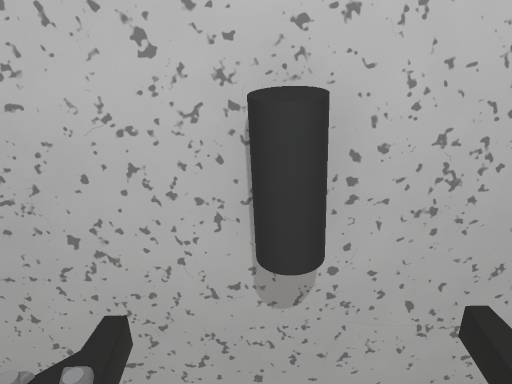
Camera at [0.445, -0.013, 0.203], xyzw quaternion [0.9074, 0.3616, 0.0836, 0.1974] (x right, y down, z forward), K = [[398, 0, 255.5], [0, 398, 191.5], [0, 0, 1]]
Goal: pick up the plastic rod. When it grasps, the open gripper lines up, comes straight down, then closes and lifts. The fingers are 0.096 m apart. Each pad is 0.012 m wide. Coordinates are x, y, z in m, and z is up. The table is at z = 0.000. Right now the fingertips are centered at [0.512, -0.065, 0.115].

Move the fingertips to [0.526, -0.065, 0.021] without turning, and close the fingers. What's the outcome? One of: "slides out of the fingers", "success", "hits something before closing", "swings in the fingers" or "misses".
success
